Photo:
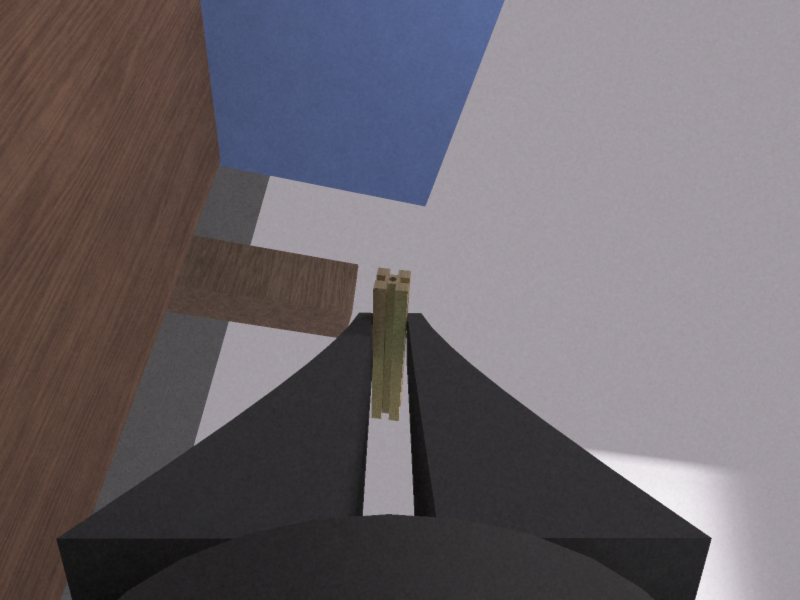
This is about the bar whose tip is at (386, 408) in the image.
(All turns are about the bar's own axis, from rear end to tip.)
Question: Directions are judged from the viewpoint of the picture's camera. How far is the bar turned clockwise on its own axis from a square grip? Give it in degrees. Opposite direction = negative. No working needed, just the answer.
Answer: +7.0

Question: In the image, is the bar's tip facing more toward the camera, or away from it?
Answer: away

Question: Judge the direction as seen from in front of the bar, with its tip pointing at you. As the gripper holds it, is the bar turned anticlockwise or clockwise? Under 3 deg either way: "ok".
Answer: anticlockwise
